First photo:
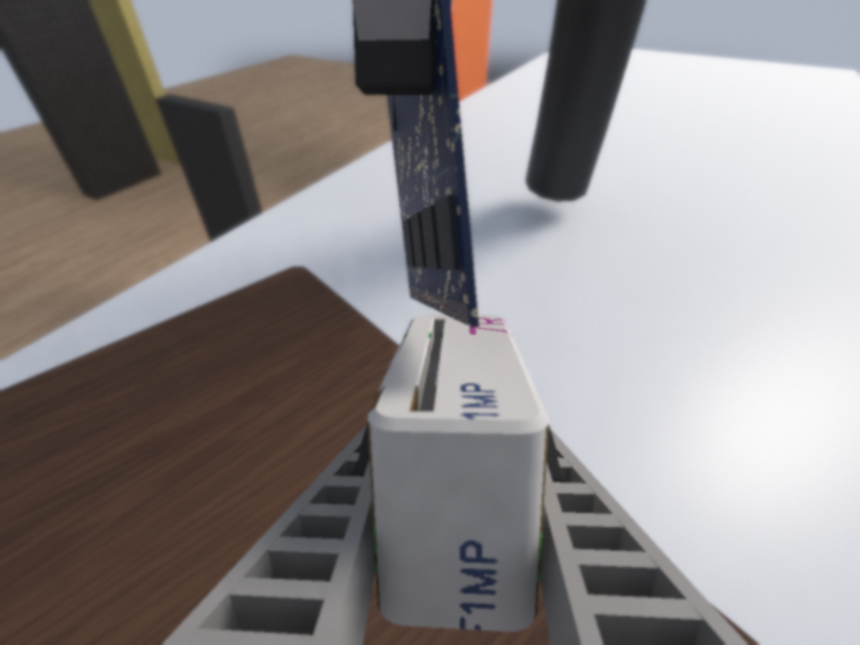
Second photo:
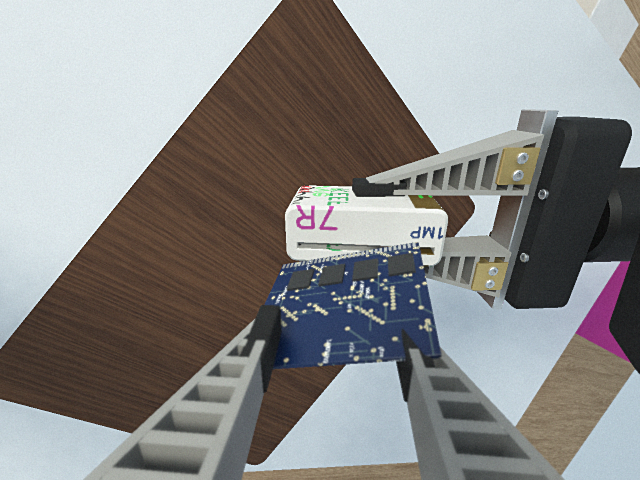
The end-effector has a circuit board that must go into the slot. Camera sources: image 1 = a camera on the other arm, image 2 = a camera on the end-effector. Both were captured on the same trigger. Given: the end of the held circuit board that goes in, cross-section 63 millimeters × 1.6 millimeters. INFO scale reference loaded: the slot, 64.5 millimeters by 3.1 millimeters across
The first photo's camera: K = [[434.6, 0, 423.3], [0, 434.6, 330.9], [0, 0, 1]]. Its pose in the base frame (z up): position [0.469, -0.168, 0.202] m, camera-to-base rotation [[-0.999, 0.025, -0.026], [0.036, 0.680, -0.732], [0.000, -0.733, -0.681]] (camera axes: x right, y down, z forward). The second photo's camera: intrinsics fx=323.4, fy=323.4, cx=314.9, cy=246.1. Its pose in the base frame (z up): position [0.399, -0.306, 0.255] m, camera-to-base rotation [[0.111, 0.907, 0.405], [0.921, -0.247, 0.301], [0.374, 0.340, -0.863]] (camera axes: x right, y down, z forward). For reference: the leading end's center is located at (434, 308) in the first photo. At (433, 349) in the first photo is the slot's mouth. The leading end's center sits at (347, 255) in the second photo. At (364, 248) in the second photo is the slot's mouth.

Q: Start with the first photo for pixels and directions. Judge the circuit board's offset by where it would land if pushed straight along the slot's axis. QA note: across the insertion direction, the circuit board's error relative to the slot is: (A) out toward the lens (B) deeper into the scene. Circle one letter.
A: B

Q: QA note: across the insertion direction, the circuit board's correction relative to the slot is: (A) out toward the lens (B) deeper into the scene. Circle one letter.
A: A

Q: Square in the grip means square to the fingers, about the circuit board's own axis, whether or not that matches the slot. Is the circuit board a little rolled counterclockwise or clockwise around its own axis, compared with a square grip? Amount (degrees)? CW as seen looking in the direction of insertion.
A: 16 deg counterclockwise

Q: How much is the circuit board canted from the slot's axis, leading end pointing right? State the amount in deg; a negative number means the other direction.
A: 5

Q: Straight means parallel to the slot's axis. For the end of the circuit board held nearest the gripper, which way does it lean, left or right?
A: left

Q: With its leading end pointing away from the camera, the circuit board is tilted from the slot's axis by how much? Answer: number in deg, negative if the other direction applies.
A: -4

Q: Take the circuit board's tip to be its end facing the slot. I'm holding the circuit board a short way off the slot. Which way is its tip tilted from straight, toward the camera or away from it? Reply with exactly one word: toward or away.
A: toward

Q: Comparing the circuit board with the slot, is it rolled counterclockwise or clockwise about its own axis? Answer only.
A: Counterclockwise

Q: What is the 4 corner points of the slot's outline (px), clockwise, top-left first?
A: (434, 317), (444, 317), (431, 410), (411, 410)

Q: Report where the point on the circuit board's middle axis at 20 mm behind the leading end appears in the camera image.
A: (425, 224)

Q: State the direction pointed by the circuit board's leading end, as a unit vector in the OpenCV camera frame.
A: [0.11, 0.98, 0.18]

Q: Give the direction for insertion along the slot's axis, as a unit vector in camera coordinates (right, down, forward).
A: [0.02, 0.97, 0.26]

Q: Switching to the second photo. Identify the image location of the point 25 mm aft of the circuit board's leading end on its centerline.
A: (341, 288)

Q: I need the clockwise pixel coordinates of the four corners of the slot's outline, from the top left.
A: (297, 242), (434, 248), (433, 254), (297, 248)

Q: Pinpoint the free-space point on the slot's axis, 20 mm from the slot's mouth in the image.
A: (366, 268)

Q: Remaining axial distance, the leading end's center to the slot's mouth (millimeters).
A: 8 mm

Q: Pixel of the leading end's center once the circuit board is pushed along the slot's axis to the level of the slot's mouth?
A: (347, 247)

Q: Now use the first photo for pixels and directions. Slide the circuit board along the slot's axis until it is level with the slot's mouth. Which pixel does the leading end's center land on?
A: (435, 339)

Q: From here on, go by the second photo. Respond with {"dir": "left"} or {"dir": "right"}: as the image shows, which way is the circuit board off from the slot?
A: {"dir": "left"}
